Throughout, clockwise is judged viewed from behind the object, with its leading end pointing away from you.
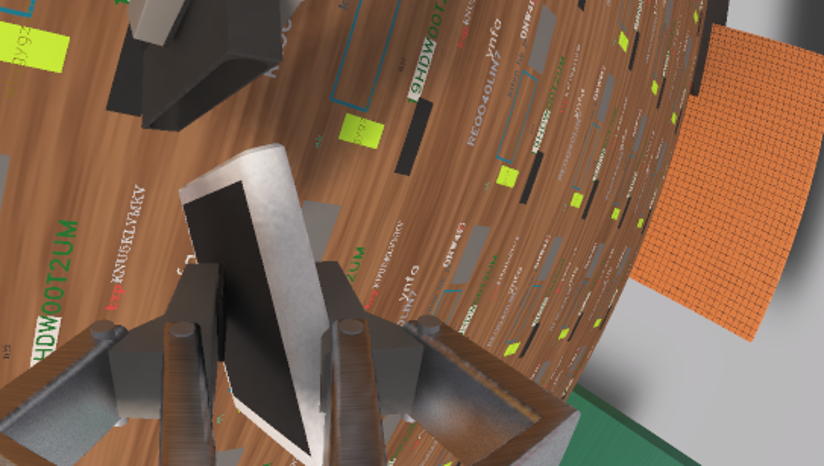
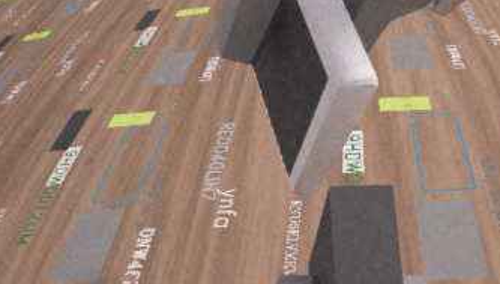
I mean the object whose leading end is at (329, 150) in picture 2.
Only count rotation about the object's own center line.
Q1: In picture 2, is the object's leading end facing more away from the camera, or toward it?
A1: toward
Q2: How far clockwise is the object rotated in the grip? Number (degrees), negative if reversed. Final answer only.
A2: 20
